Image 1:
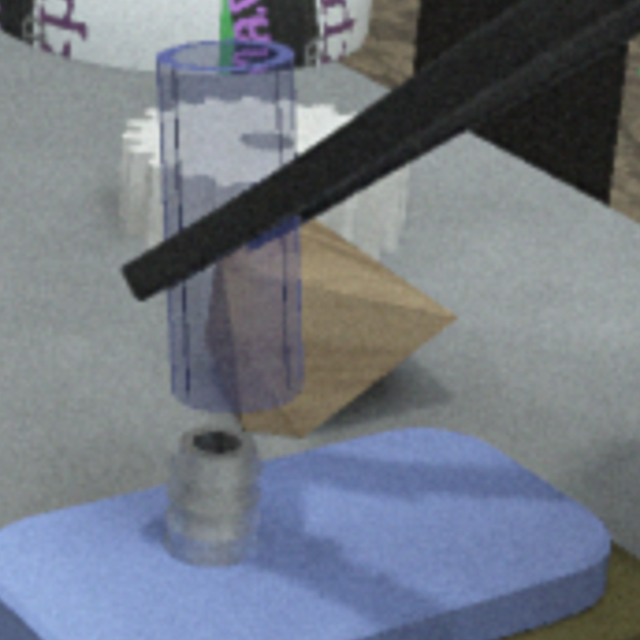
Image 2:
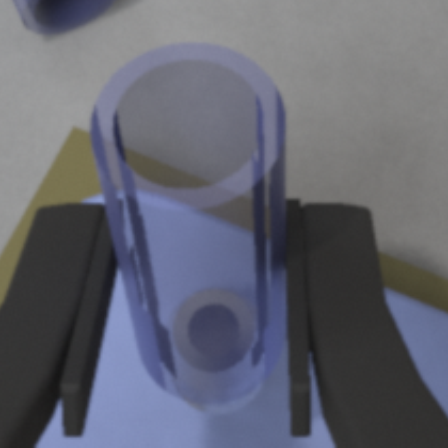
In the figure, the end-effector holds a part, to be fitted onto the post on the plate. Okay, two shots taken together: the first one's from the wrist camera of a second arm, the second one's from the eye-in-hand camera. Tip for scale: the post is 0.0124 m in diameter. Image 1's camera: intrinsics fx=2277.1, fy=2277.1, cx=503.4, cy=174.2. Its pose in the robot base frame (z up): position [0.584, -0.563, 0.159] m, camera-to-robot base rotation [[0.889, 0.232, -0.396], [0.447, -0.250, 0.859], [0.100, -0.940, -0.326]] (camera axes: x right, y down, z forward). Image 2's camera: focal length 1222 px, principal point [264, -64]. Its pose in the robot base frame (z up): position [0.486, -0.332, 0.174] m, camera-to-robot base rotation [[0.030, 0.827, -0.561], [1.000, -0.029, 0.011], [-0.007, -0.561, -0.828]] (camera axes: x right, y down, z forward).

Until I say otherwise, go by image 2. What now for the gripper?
Tilt the part's top 6.6° toward the viewer, pivoting on its leading end. Shift the part 2.5 mm away from the viewer. Then push it straight on.

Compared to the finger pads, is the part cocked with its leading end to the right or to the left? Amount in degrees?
right, 0.7°
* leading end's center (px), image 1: [237, 389]
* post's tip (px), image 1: [217, 442]
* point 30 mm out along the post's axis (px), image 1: [231, 224]
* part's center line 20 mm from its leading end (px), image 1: [232, 239]
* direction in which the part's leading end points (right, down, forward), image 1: [0.00, 0.96, 0.28]
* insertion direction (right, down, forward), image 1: [-0.10, 0.94, 0.33]
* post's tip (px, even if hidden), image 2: [213, 329]
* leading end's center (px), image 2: [211, 330]
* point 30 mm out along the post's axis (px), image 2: [200, 239]
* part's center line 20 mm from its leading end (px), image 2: [202, 248]
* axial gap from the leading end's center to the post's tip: 8.2 mm
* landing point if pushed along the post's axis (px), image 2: [214, 351]
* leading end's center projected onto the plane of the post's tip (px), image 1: [233, 447]

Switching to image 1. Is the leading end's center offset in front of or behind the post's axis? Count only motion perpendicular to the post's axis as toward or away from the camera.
in front

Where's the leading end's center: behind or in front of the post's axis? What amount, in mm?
in front, 1.3 mm

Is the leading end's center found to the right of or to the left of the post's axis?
right

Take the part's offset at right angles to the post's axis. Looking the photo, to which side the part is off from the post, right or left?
Right
